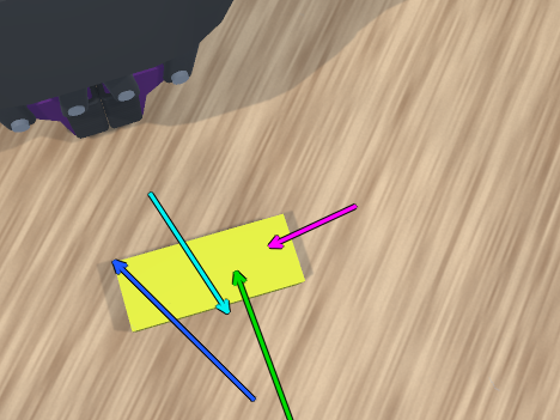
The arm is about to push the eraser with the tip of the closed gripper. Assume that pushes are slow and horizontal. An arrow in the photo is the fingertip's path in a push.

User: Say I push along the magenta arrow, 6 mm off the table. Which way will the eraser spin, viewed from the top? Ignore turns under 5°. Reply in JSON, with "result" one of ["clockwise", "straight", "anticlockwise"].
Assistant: {"result": "straight"}
